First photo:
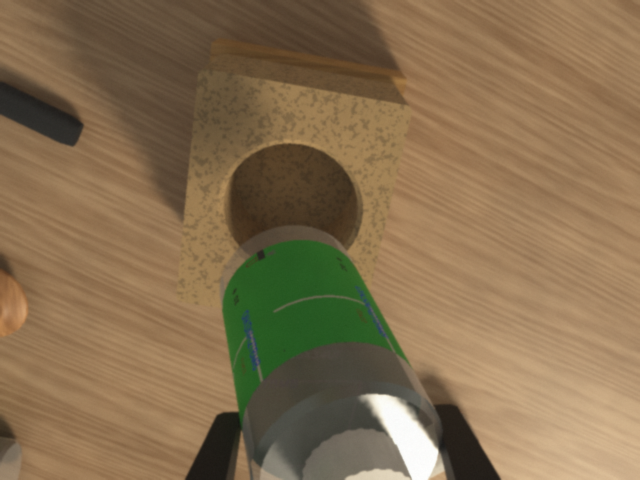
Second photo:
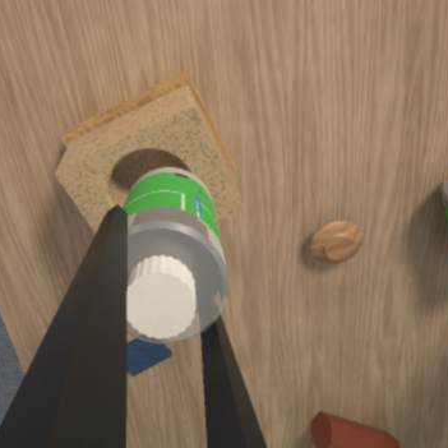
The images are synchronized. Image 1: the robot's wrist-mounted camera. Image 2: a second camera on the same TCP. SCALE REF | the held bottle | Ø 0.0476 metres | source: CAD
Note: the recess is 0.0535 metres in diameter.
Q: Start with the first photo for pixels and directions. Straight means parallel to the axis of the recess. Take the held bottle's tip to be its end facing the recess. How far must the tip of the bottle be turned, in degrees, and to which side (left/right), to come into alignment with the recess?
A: 13 degrees, right

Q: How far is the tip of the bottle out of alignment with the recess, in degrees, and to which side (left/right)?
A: 13 degrees, left

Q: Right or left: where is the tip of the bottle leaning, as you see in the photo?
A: left

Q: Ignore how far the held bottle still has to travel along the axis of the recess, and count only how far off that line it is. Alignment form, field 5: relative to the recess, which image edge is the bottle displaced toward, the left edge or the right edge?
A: Right edge

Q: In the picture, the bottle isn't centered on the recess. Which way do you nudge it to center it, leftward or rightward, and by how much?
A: Leftward, 1.8 mm

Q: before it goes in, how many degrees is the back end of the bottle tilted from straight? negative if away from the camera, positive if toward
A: -3°

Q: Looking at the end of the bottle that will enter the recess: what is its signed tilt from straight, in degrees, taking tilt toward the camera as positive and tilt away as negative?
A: 3°

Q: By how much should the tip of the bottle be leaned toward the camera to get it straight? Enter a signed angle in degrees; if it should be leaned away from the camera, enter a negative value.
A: -3°

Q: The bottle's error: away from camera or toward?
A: Away from the camera.
